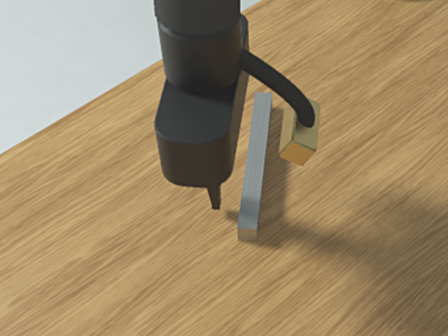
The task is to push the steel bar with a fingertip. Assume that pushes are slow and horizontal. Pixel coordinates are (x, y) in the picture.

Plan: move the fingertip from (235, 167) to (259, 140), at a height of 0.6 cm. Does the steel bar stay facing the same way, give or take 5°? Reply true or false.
false
